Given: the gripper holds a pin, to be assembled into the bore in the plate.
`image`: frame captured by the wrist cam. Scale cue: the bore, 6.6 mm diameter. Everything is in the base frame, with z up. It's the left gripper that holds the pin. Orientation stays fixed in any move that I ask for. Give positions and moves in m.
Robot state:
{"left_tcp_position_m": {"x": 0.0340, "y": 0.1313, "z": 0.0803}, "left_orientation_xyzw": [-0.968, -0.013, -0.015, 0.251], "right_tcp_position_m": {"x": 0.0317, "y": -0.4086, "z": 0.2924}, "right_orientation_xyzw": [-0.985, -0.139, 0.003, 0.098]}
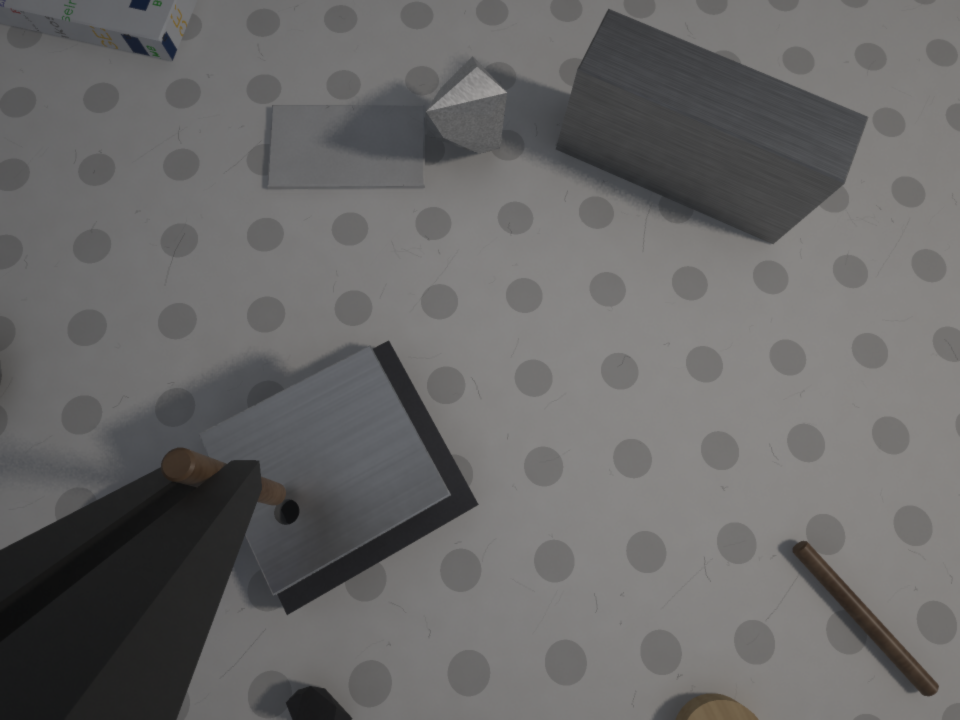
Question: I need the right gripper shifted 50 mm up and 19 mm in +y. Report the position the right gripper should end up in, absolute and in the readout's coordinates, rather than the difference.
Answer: {"x": 0.0317, "y": -0.3896, "z": 0.3424}
